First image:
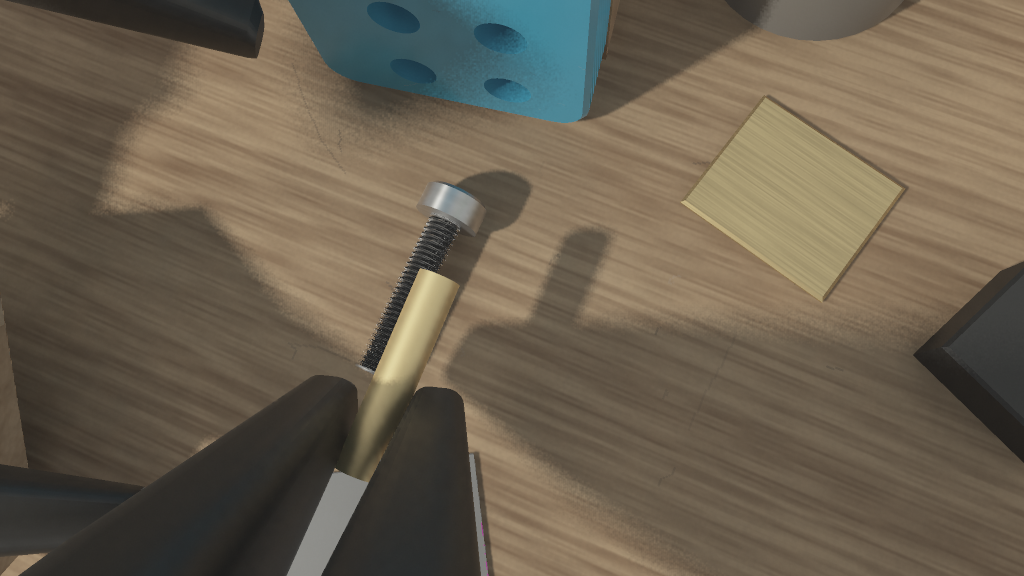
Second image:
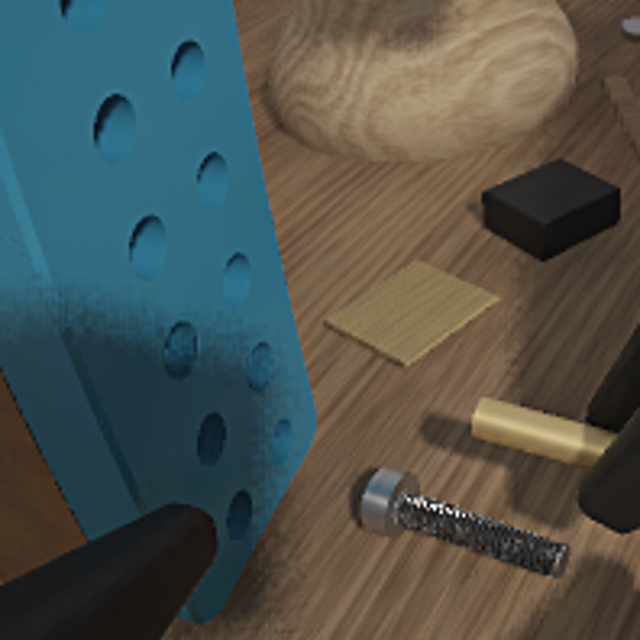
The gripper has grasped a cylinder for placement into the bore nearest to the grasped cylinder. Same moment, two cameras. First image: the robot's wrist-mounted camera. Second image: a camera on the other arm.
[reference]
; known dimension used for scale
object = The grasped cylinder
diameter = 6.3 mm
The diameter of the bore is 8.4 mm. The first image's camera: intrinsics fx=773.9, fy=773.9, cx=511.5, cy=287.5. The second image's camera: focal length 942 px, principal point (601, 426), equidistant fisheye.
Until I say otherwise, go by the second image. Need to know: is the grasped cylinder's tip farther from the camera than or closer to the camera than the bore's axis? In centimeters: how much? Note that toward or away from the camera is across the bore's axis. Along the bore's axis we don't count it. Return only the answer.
0.23 cm farther

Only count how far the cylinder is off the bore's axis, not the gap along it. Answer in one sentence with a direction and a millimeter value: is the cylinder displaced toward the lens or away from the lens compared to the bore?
It is displaced 2.3 mm away from the lens.

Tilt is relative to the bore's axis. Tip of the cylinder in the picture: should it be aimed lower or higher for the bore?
lower

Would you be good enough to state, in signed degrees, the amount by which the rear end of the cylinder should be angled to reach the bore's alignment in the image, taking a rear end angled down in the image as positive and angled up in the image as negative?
-6.9°

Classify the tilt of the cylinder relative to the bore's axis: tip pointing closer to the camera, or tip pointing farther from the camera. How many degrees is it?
5.0° farther
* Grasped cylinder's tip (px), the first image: (439, 277)
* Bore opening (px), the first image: (500, 39)
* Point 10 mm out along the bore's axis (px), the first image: (484, 99)
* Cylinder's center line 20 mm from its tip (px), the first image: (384, 405)
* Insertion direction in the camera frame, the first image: [0.24, -0.95, 0.19]
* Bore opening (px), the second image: (260, 367)
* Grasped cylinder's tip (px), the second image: (480, 417)
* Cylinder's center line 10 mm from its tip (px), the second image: (541, 434)
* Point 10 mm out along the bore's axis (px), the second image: (315, 375)
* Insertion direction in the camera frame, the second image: [-0.98, -0.14, 0.13]
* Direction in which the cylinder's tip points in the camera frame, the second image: [-0.94, -0.26, 0.21]
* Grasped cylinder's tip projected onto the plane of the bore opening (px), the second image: (264, 385)
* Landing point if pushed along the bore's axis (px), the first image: (501, 50)

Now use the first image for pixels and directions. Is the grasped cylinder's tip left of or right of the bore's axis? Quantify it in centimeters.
0.05 cm right

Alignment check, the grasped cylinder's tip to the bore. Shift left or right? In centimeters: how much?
0.05 cm left
